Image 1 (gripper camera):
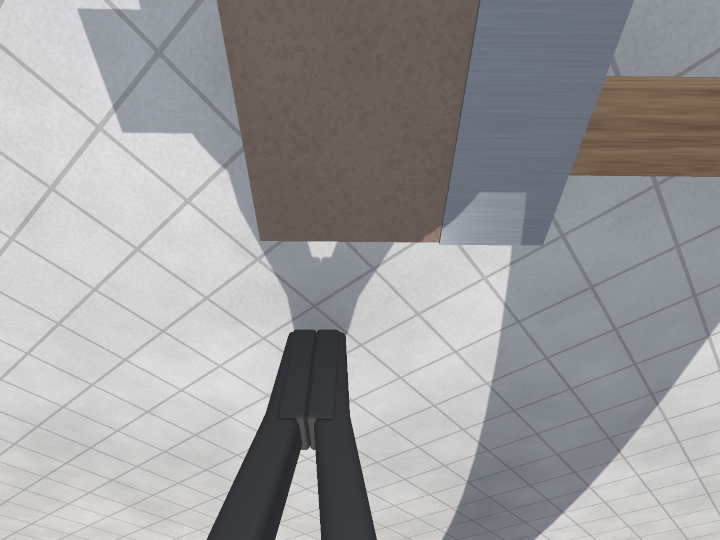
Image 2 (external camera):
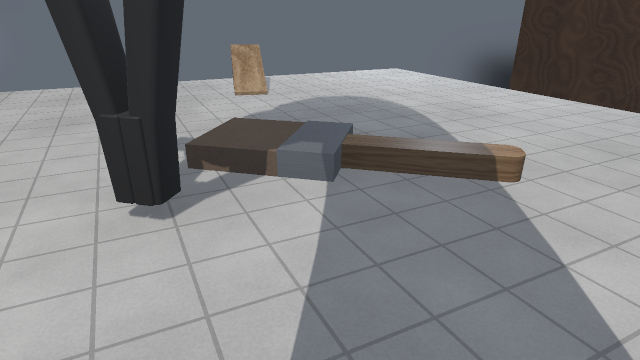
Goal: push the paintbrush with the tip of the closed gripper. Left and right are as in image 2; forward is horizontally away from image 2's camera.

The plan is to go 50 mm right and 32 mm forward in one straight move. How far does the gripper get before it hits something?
About 52 mm
